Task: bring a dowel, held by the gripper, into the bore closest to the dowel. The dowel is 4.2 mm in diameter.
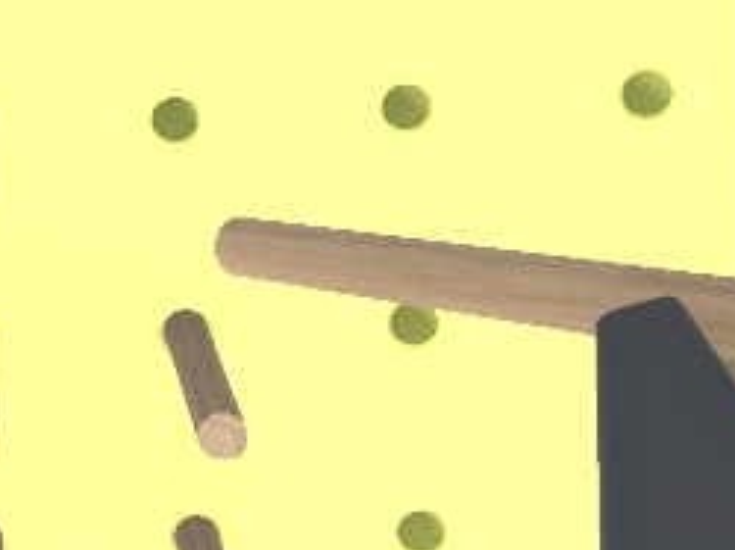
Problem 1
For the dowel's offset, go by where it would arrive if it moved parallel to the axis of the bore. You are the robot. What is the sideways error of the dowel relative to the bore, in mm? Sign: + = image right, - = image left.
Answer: -1.3 mm

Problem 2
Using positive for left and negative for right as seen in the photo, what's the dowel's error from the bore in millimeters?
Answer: +1.3 mm

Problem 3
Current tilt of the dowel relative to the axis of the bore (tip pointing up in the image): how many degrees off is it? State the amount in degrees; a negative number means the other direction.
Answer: -9.4

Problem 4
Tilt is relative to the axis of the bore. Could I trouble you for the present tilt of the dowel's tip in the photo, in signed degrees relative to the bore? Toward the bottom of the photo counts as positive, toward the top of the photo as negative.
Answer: +9.4°

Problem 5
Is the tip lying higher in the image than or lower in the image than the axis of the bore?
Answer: higher

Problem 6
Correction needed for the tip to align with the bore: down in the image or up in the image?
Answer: down

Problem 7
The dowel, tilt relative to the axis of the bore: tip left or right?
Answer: left
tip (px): (238, 246)
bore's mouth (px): (175, 120)
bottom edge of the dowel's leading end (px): (240, 276)
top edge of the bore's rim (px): (176, 97)
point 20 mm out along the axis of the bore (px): (199, 169)
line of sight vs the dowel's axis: 39.4 degrees
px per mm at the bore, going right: 10.7

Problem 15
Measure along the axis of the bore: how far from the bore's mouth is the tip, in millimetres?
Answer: Can't tell exactly from nearly end-on: probably 36 to 57 mm. A look from the side would help.
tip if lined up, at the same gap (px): (255, 282)
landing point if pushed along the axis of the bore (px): (163, 94)
